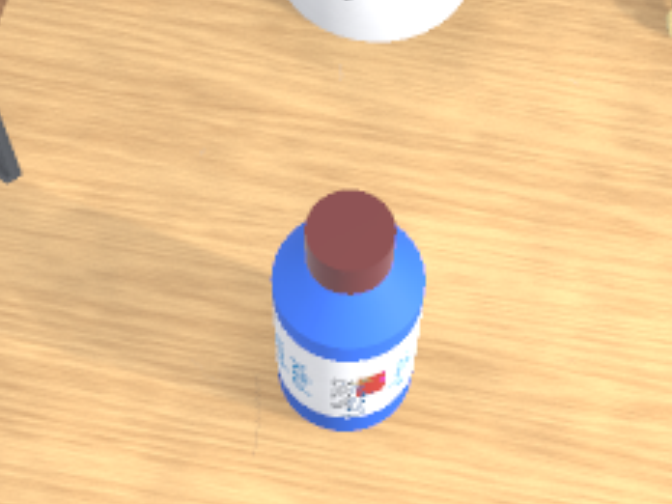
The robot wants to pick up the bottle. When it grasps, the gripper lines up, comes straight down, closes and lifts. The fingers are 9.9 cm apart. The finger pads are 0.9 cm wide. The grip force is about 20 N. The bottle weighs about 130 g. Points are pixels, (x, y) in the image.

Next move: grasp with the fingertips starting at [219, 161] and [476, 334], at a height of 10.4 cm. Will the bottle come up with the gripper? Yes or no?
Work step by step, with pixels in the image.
Way in: clear.
The fingers overlap it by 0.8 cm from their tips.
Width at the pads: 2.7 cm
Once gripped, the pads press on it head-on.
Weight: about 130 g
Center of mass: [347, 316], 0.2 cm horizontally from the middle of where it's gripped
The pads can hold that.
Answer: Yes
